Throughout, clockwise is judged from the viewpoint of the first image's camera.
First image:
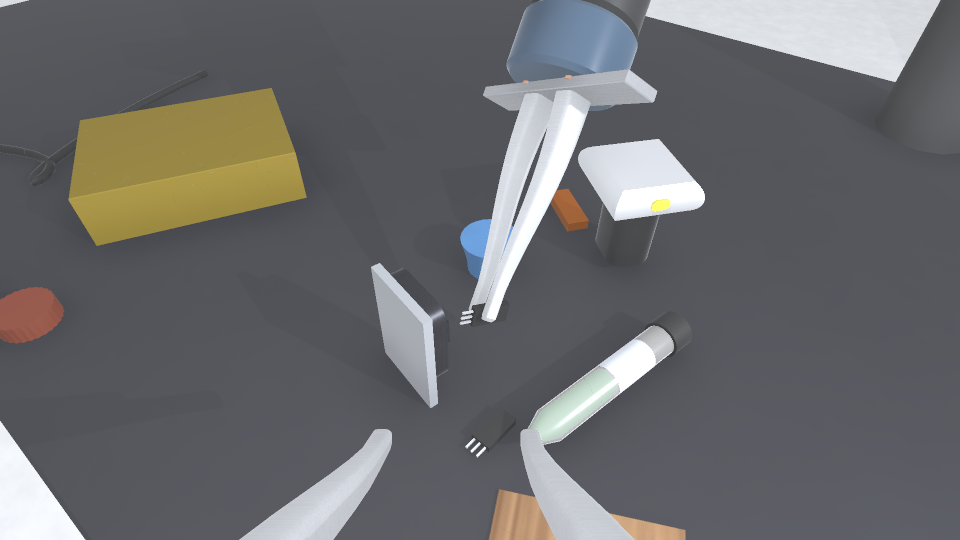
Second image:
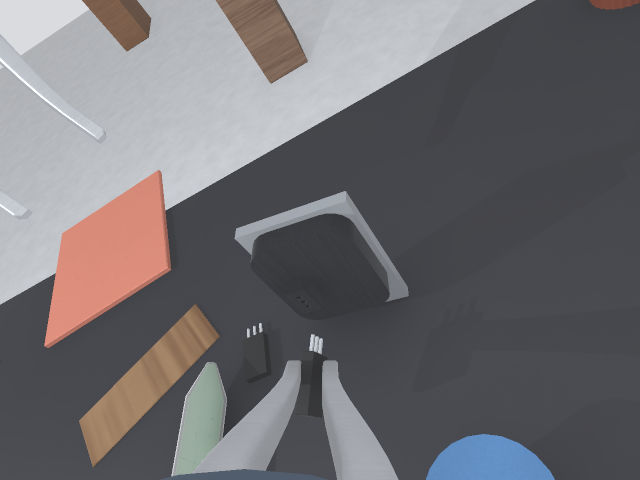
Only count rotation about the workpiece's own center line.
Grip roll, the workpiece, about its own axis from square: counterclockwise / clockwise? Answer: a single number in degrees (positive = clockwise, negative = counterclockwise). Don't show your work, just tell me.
24
